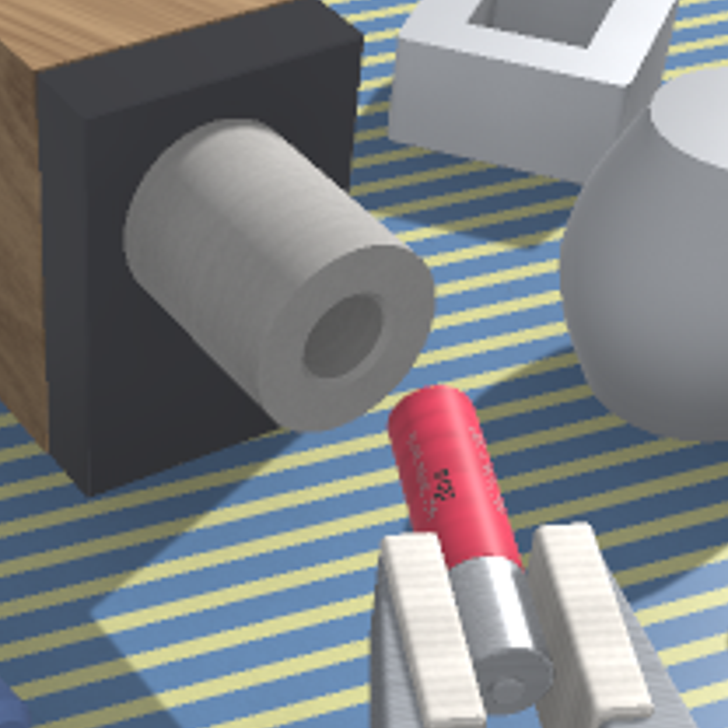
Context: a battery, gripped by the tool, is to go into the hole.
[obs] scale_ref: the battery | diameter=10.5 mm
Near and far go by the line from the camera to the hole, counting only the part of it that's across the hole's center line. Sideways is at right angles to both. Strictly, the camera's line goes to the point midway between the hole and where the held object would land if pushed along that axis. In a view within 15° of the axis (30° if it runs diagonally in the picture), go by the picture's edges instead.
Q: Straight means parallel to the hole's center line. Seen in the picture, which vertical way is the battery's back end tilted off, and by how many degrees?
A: Down, 19.2°
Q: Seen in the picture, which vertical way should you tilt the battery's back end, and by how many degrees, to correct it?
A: Up, 19.2°
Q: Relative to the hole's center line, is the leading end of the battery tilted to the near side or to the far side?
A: far side
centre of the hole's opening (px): (347, 341)
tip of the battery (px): (430, 418)
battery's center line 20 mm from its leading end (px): (462, 531)
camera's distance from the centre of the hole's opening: 25.4 cm
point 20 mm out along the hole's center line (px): (442, 429)
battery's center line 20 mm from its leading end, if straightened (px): (532, 515)
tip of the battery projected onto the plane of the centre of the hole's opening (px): (347, 341)
